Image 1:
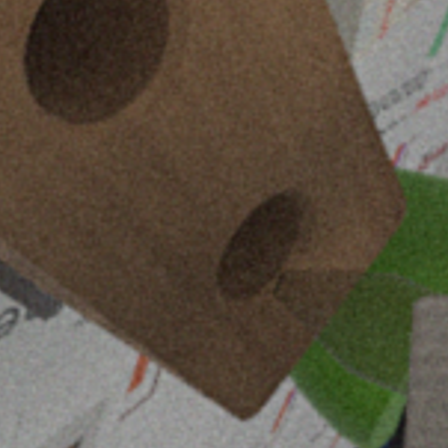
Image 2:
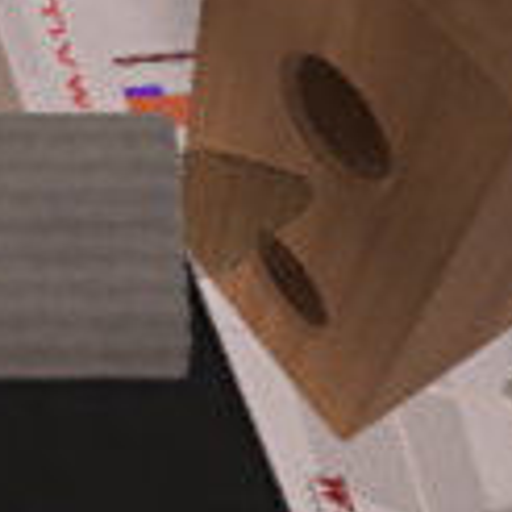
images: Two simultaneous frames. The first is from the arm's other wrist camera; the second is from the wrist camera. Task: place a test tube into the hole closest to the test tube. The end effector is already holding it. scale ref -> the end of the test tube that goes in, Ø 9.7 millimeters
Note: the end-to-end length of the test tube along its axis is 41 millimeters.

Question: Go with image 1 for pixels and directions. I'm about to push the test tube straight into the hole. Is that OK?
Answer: No. Swing the test tube's back end 8° down in the image and 21° closer to the camera, pivoting on its tip. Move the test tube 2 mm up in the image and 3 mm farther from the camera. Then slide it straight in.
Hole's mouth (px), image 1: (267, 252)
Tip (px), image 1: (279, 282)
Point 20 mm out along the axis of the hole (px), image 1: (442, 358)
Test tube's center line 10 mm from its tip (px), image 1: (383, 327)
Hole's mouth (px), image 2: (334, 124)
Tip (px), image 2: (303, 190)
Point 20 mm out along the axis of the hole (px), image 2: (124, 254)
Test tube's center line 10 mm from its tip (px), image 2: (195, 213)
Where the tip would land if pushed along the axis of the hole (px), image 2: (347, 162)
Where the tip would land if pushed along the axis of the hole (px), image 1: (241, 259)
